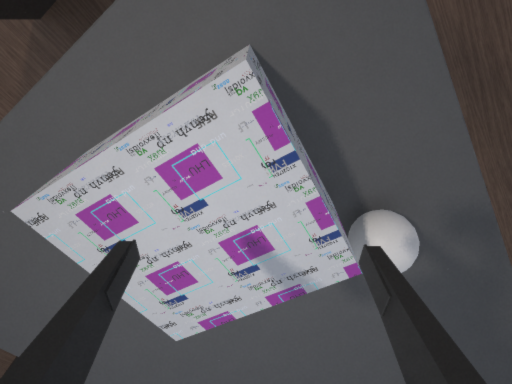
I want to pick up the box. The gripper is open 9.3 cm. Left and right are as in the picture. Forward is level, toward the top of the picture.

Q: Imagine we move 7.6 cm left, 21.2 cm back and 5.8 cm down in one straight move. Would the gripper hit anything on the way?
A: No

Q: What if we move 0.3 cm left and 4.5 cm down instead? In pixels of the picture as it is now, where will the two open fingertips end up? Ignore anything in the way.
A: (161, 192) and (329, 196)

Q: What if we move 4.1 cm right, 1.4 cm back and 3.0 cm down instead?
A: (241, 229) and (414, 233)

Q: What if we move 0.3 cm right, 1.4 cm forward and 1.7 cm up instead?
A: (119, 252) and (394, 258)

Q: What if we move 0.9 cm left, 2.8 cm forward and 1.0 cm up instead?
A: (81, 206) and (359, 212)

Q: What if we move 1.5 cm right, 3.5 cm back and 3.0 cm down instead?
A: (196, 257) and (357, 260)

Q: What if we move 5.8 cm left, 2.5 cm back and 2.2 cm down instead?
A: (53, 255) and (229, 258)

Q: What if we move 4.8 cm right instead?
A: (253, 248) and (474, 253)
